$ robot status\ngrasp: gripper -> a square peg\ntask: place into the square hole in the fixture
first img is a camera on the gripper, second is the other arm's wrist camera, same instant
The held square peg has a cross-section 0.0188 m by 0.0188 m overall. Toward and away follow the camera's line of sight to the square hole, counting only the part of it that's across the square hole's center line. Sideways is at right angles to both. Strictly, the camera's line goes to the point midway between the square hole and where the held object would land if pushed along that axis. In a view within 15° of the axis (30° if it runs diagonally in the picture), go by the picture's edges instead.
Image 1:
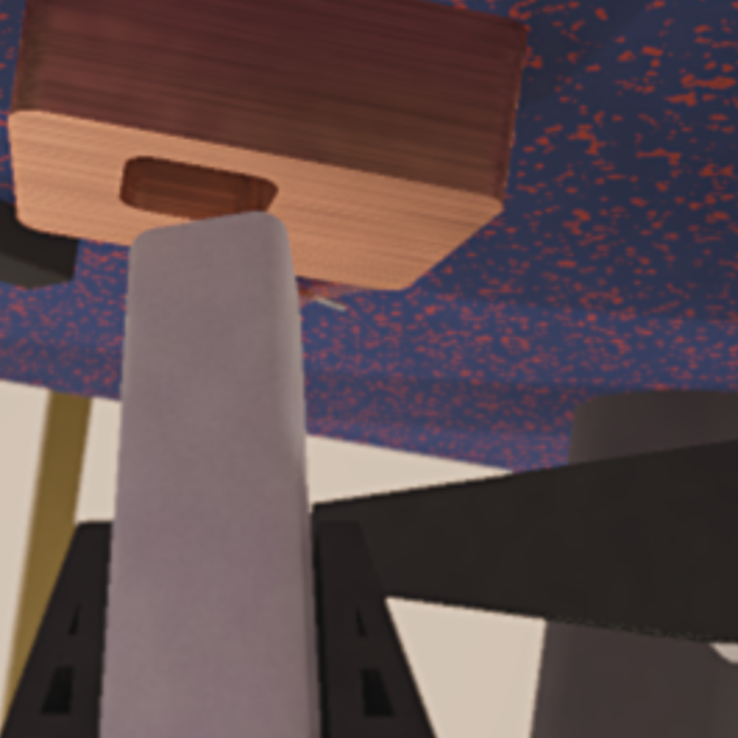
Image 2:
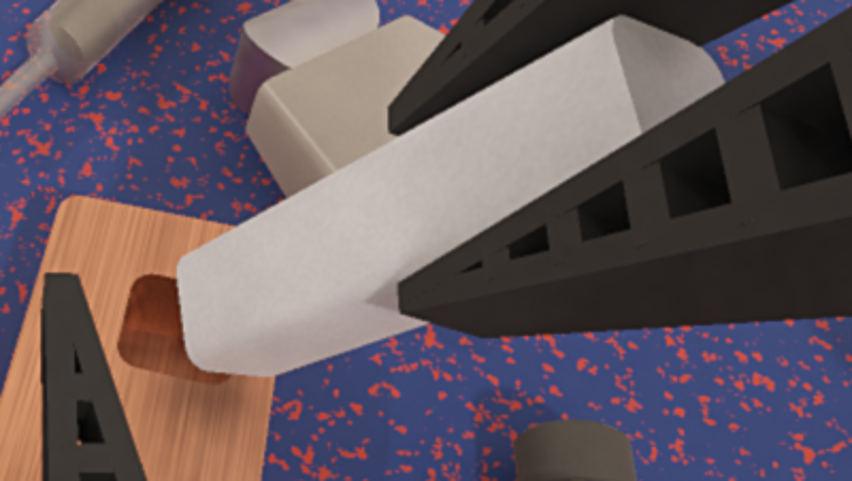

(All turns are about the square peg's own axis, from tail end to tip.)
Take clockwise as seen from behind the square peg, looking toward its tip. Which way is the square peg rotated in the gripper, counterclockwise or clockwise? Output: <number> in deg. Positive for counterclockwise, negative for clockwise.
11
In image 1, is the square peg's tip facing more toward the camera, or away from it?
Away
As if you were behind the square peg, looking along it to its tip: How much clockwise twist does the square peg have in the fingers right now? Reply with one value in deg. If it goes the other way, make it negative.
-11
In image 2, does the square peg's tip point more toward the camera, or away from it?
Away
